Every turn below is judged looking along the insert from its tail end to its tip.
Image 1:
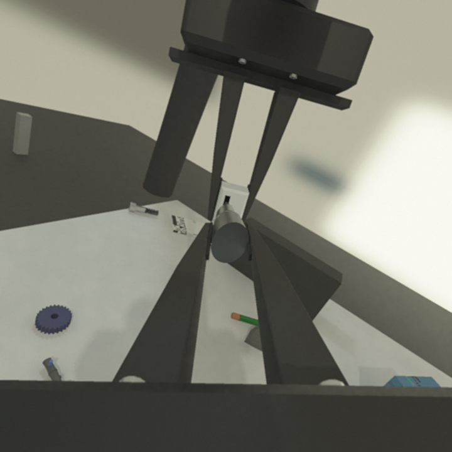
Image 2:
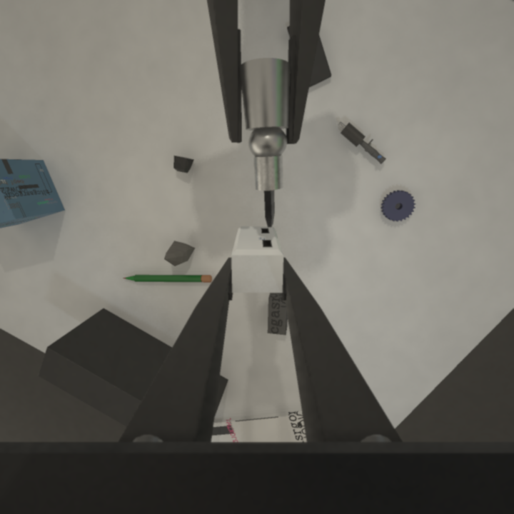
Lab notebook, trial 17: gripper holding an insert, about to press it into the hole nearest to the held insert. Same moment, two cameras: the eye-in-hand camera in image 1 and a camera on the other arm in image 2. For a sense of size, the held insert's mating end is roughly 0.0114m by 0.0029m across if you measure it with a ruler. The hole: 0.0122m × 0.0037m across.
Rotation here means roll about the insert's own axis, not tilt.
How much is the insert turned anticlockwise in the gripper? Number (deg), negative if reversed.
-24
